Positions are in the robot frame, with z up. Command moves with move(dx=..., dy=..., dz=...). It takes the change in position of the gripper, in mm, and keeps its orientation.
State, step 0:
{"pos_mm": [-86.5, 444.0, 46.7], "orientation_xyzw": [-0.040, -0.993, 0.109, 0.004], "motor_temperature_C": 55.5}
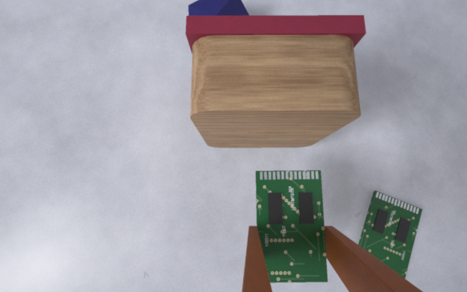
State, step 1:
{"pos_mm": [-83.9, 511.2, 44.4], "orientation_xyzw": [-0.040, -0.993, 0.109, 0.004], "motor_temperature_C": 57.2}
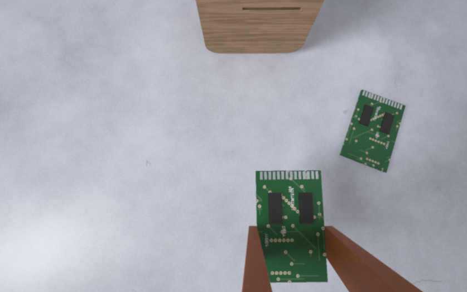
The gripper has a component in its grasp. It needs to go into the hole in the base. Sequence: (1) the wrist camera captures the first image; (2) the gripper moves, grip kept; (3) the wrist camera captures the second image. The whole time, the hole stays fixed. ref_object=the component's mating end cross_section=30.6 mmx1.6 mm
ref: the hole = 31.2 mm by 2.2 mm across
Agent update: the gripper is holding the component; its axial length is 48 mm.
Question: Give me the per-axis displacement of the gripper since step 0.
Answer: [2.6, 67.2, -2.3]

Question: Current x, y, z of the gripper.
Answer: [-83.9, 511.2, 44.4]
